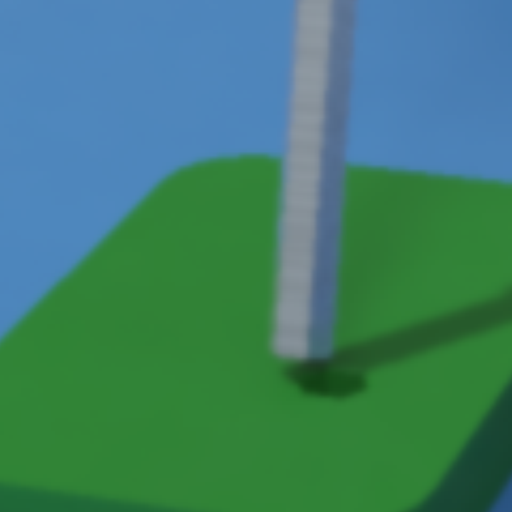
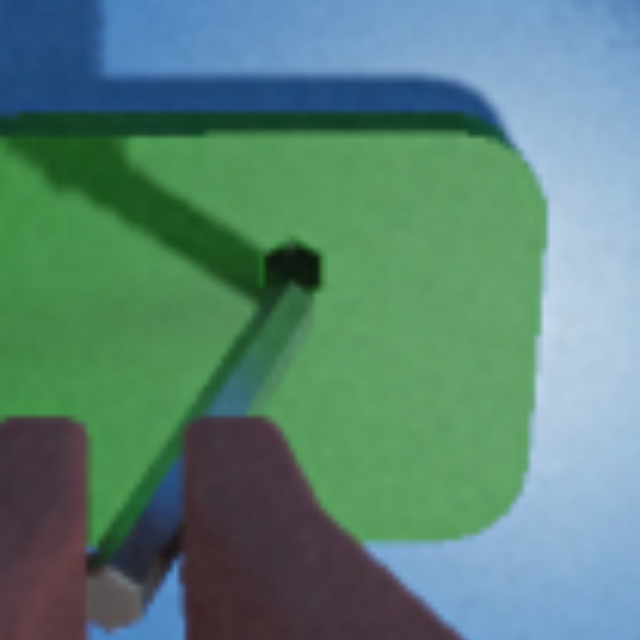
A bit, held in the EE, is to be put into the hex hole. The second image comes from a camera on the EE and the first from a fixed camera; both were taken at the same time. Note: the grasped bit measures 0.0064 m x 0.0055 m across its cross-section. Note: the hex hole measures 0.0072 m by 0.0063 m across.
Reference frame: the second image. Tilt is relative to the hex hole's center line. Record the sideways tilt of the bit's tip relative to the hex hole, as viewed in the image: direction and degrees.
Right, 17°

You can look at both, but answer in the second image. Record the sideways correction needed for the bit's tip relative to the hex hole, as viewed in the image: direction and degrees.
Left, 17°

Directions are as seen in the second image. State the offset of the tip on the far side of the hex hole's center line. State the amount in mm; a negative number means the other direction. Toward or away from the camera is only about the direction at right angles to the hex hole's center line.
3.4

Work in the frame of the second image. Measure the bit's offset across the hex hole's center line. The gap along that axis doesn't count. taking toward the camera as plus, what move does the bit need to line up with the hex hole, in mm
+3.4 mm
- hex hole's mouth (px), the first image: [334, 381]
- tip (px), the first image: [299, 357]
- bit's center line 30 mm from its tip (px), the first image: [322, 46]
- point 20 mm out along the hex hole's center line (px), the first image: [330, 188]
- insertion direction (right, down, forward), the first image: [0.02, 0.93, 0.37]
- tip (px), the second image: [291, 306]
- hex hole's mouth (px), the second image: [292, 271]
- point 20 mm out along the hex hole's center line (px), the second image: [307, 335]
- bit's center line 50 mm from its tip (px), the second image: [169, 501]
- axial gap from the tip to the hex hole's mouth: 2.0 mm
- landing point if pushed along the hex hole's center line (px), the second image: [290, 300]
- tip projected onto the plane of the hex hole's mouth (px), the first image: [300, 375]
